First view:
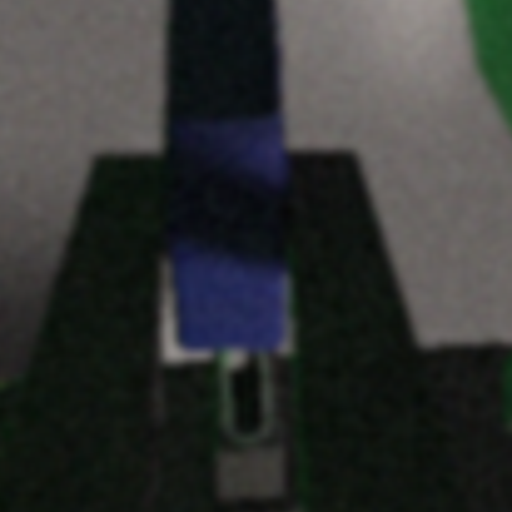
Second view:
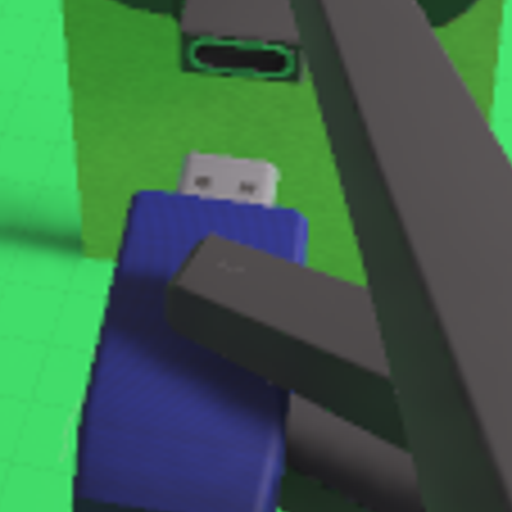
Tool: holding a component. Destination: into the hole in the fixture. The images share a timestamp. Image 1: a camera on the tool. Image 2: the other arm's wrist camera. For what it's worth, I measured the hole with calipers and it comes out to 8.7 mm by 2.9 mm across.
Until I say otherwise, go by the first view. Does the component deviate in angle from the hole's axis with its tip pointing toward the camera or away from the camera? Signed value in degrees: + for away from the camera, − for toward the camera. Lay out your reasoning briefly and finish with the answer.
If it were straight, the component would be seen about 32° from end-on
It's seen about 32° from end-on
Its tail end leans 32 - 32 = 0°
=> 0
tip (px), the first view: (231, 323)
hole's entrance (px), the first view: (246, 391)
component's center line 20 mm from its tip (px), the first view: (226, 171)
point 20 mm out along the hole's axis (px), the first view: (246, 258)
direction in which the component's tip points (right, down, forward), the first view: [-0.05, 0.68, 0.73]
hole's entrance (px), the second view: (241, 58)
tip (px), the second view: (230, 165)
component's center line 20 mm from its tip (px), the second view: (195, 368)
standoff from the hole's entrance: 11.7 mm
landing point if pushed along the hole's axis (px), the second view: (246, 68)
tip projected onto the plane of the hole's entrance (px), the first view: (232, 397)
